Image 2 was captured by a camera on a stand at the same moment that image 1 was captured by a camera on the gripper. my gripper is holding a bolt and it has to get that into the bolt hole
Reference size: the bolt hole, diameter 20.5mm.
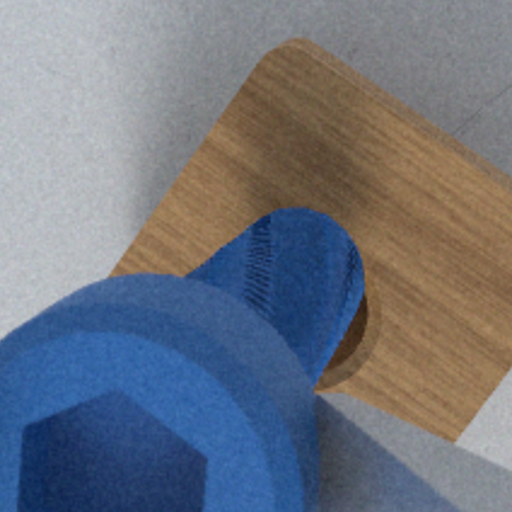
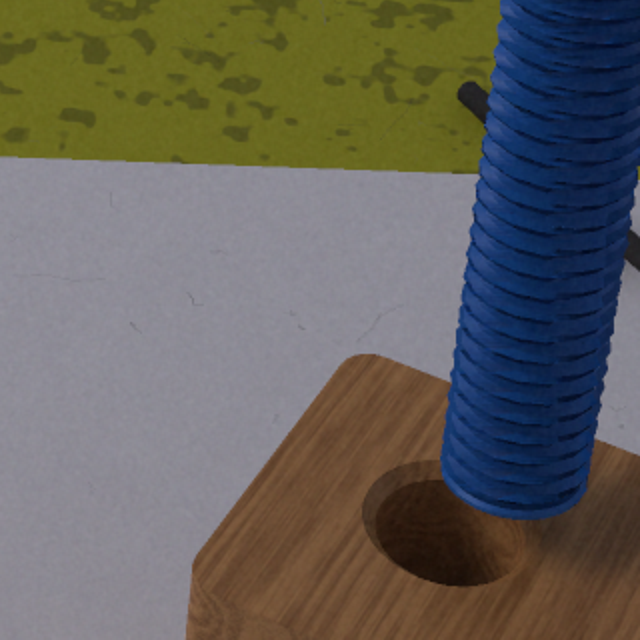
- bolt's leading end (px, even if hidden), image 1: [298, 273]
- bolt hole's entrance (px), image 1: [299, 312]
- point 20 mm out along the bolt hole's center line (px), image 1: [295, 338]
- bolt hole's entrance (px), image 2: [451, 521]
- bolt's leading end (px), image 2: [512, 478]
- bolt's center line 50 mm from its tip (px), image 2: [560, 157]
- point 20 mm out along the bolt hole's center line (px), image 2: [472, 412]
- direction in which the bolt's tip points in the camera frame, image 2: [-0.01, 0.87, 0.50]
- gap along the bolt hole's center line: 7.9 mm
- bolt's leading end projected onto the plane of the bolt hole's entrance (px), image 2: [503, 520]
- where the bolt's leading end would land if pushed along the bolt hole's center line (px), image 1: [299, 264]

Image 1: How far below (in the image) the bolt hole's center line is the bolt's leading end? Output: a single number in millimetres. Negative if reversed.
-7.2

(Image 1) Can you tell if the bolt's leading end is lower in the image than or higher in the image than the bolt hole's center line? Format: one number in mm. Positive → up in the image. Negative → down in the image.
7.2

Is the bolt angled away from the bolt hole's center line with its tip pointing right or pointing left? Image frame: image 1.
right

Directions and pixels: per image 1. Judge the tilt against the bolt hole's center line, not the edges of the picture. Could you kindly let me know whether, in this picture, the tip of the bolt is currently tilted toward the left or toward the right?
The tip is tilted toward the right.

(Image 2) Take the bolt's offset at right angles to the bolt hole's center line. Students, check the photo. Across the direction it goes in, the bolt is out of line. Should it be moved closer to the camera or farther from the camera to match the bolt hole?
Closer

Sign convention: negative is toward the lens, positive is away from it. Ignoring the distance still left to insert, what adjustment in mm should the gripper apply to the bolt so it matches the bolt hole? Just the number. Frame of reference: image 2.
-2.5
